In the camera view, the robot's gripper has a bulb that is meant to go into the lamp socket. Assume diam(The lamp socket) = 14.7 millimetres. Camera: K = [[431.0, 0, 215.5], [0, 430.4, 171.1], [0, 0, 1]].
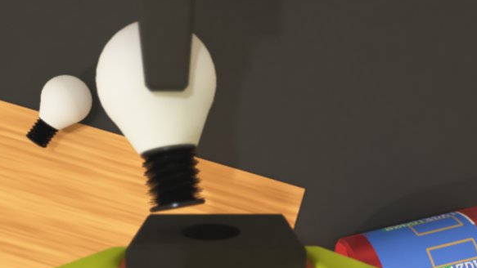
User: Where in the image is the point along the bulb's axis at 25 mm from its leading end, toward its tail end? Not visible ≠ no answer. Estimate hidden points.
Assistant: (161,105)

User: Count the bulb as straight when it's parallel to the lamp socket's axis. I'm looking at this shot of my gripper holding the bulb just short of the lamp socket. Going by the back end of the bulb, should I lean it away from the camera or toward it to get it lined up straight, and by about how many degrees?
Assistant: Toward the camera, 14°

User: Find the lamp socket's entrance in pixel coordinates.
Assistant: (210,231)

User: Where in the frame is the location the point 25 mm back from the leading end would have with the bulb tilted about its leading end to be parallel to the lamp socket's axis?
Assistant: (176,100)

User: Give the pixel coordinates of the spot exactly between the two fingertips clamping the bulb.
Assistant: (165,94)

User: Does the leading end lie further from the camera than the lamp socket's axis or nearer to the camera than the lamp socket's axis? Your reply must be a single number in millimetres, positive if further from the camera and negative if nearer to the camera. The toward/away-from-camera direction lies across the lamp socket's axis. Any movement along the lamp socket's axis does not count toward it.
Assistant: -1.4

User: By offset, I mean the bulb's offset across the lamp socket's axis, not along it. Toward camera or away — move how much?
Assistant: 1.4 mm away from the camera.

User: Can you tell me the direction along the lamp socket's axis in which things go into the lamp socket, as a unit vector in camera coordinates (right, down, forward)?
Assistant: [0.00, 0.99, 0.14]

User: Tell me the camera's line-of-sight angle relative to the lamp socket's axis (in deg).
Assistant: 74 deg

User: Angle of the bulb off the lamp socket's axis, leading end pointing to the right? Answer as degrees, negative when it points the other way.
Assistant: +9

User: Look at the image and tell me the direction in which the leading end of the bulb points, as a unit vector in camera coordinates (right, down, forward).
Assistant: [0.17, 0.98, -0.10]

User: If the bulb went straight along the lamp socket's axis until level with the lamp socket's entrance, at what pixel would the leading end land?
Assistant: (178,233)

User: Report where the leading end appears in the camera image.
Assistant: (177,208)

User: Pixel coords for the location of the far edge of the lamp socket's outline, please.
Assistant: (209,223)

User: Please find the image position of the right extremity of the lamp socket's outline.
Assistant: (240,231)

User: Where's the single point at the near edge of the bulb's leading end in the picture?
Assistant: (175,207)
